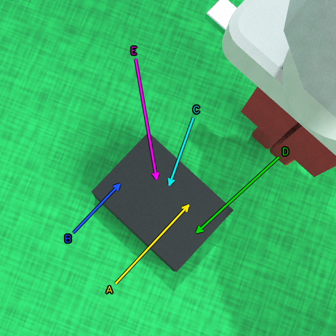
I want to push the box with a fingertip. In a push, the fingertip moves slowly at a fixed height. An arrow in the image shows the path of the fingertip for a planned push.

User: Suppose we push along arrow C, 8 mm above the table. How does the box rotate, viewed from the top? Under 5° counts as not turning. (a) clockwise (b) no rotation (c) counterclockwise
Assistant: b
